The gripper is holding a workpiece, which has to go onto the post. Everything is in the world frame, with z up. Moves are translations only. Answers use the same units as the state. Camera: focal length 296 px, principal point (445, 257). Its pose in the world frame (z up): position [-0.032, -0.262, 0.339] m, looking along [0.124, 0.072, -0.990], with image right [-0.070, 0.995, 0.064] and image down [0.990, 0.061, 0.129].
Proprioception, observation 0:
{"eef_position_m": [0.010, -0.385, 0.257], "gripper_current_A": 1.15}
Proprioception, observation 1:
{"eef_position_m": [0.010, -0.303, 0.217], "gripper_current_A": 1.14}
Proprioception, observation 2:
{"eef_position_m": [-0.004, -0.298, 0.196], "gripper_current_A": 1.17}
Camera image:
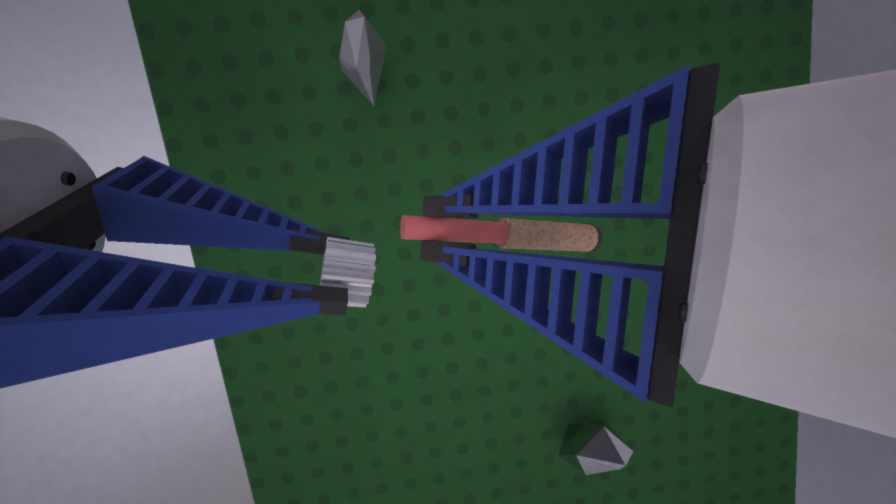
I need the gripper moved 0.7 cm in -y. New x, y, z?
[-0.004, -0.305, 0.196]

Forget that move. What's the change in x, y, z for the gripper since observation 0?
[-0.014, 0.087, -0.061]

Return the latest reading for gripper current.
1.17 A
